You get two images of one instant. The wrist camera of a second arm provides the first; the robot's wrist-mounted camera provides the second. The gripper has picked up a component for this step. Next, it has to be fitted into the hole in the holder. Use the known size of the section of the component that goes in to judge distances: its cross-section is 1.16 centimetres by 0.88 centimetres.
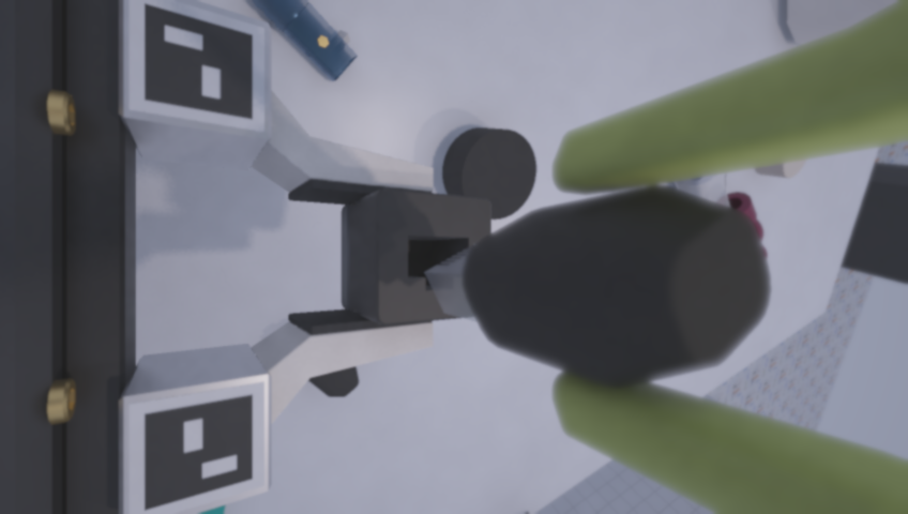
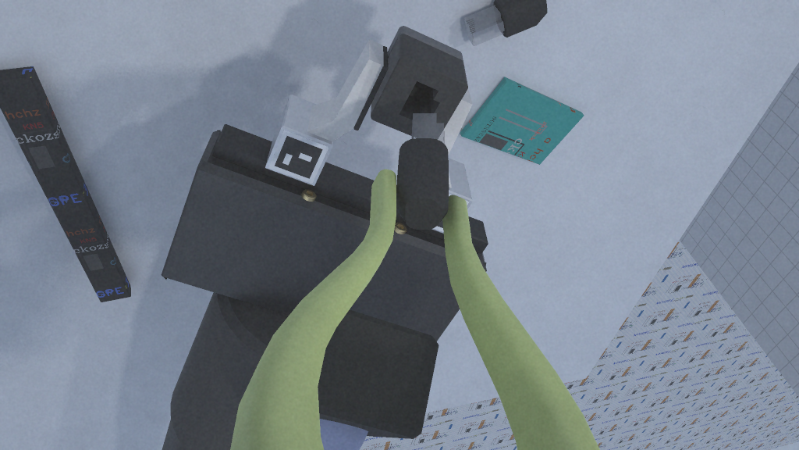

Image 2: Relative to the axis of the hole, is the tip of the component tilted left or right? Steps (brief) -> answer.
Tip at [424, 129]
30 mm back along its center line: [422, 198]
If it were straight, that would be at [428, 192]
The difference has a component of 6.4 px left
At about 3.99 px/mm, that's 6.4 / 3.99 = 1.6 mm
Its rear end leans asin(1.6 / 30) = 3° that way, so its tip points right
So: Right
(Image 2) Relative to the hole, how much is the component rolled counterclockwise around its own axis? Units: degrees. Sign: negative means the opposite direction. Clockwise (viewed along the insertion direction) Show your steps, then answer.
Across its tip, its midline runs from [409, 129] to [440, 129]
Matched to the hole, that would run from [410, 124] to [438, 135]
So it's rolled about 27° counterclockwise
So: 27
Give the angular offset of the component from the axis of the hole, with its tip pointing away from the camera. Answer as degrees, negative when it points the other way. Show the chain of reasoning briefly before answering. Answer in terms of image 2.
If it were straight, the component would be seen about 31° from end-on
It's seen about 35° from end-on
Its rear end leans 35 - 31 = 4° away from the camera, so its tip points towards the camera
So: -4
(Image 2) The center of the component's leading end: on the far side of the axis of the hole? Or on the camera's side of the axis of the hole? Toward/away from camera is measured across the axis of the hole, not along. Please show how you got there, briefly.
Image 2: tip at [424, 129], hole at [418, 102]
Image 1: tip at [465, 273], hole at [439, 257]
Let g be the gap along the axis, d the offset away from image 2's camera, and s the offset to the right in image 2
s ≈ 1.3 mm
In image 2 it looks 7.7 mm out along the axis: 0.48 g + 0.88 d - 0.01 s = 7.7
In image 1 it looks 3.8 mm out along the axis: 0.48 g - 0.76 d + 0.43 s = 3.8
Solving: g = 11.1 mm, d = 2.7 mm
So: Far side
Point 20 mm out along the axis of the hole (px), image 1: [513, 257]
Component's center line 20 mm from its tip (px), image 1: [557, 278]
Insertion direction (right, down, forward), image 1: [-0.51, 0.00, 0.86]
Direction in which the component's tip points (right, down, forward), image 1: [-0.44, 0.02, 0.90]
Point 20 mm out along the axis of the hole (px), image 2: [420, 138]
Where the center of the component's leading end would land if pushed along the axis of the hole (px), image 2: [423, 110]
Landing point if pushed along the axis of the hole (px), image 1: [431, 271]
